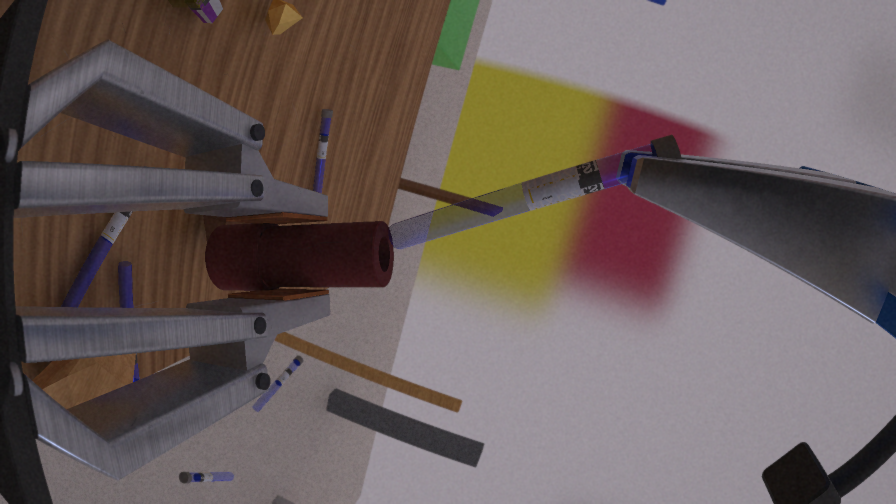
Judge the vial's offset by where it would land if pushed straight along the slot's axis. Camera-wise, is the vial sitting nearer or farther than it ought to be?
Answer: farther
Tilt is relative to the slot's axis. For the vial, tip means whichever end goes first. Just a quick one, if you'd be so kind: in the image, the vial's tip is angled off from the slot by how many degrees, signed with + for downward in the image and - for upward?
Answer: +14°
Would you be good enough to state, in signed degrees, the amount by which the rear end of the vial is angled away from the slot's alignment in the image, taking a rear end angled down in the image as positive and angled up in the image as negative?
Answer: -14°
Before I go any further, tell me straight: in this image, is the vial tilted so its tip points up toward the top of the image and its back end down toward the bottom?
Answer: No
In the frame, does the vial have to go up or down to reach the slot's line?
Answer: It has to go down in the frame.
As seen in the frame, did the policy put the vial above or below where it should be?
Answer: Above
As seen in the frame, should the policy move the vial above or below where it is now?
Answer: Below
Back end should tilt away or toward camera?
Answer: away
